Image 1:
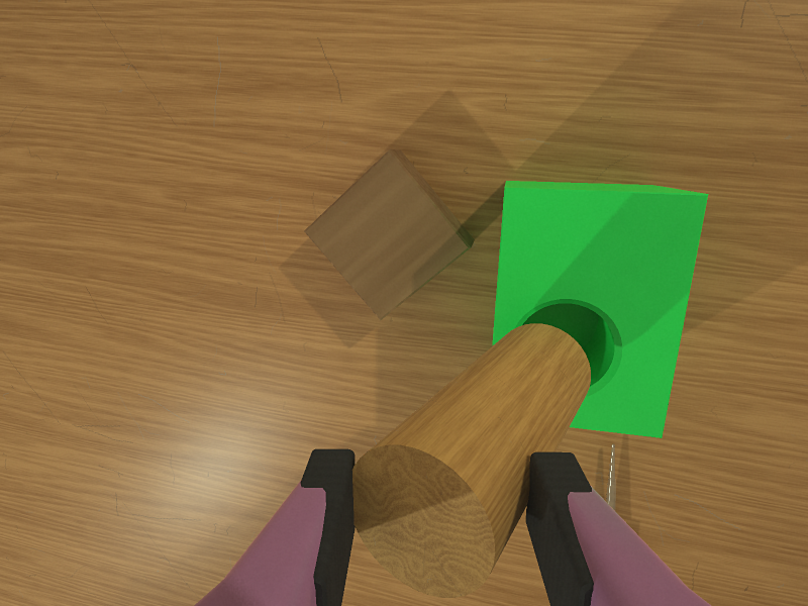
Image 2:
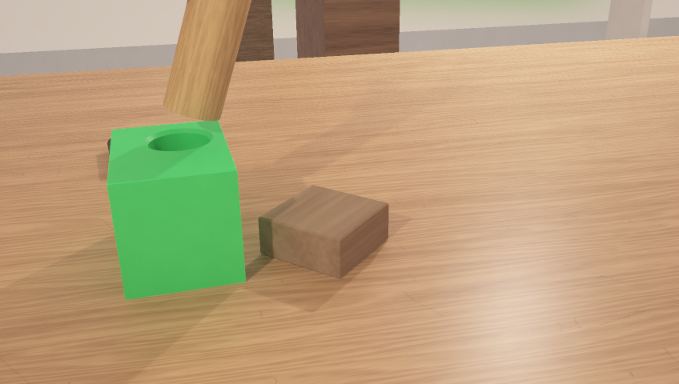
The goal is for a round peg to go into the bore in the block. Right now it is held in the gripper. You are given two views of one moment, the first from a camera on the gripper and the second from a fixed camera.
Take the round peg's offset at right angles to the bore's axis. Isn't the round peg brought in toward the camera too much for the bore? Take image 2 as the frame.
No
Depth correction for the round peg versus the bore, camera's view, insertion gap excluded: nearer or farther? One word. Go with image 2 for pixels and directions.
nearer
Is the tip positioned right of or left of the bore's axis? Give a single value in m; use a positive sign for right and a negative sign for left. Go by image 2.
0.008
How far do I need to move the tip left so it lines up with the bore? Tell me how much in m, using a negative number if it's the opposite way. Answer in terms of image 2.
0.008
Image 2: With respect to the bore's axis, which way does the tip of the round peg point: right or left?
Left
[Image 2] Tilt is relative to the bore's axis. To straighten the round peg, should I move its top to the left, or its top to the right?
Top to the left
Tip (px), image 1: (540, 370)
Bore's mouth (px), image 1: (564, 351)
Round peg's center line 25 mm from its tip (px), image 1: (513, 402)
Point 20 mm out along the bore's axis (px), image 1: (571, 375)
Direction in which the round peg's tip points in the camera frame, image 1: [0.51, -0.24, 0.83]
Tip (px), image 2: (192, 110)
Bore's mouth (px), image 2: (178, 139)
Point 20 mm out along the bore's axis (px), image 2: (174, 102)
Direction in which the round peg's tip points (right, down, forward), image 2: [-0.30, 0.91, 0.30]
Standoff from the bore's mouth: 0.014 m
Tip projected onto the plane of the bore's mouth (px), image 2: (194, 136)
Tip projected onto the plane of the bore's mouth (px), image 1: (537, 353)
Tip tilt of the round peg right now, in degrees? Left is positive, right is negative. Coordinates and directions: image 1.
-18°
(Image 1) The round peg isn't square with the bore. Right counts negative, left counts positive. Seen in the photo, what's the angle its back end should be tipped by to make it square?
-18°
